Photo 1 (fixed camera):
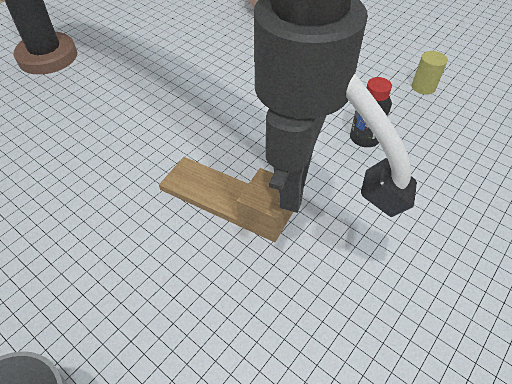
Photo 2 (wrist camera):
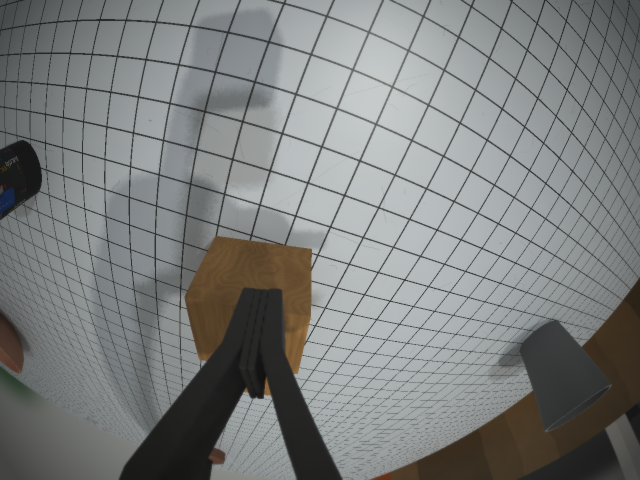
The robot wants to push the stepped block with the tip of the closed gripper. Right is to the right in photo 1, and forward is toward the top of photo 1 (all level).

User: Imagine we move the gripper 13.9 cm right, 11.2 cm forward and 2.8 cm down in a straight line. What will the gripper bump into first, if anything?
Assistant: Nothing
